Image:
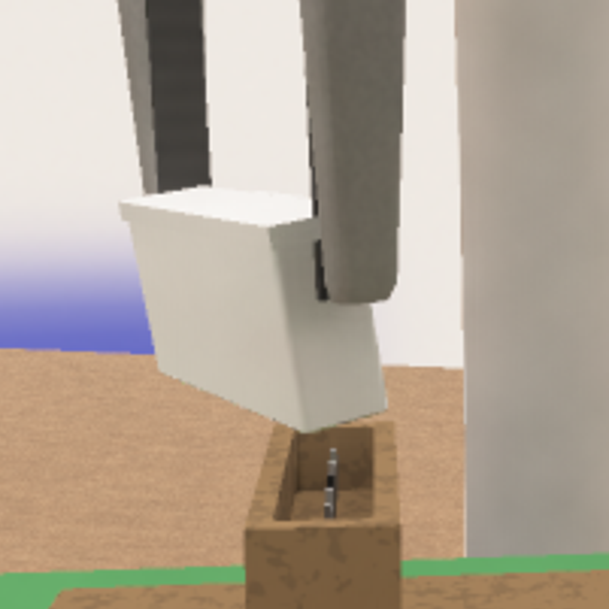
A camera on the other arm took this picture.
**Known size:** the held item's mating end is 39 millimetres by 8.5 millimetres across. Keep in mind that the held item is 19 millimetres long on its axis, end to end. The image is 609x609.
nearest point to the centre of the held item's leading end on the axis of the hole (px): x=327, y=383
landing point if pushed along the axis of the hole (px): x=267, y=476
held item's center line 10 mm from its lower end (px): x=246, y=291
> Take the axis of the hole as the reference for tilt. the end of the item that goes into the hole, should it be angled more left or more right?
left
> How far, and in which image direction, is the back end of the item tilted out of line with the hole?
8° to the left
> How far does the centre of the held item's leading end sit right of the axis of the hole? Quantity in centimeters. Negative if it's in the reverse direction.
-0.62
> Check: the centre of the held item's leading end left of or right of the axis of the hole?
left
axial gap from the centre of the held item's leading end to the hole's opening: 0.87 cm
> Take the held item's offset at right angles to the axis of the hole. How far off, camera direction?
2.7 mm too close to the camera.
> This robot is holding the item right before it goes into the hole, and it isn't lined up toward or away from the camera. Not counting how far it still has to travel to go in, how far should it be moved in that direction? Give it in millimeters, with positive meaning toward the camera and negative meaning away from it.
-2.7 mm
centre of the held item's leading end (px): x=264, y=390
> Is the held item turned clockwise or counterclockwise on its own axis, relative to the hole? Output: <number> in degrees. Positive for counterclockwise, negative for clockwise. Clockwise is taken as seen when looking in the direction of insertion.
26
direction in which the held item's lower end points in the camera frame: [0.12, 0.96, 0.25]
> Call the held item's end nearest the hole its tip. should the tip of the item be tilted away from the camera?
no
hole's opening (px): x=329, y=467
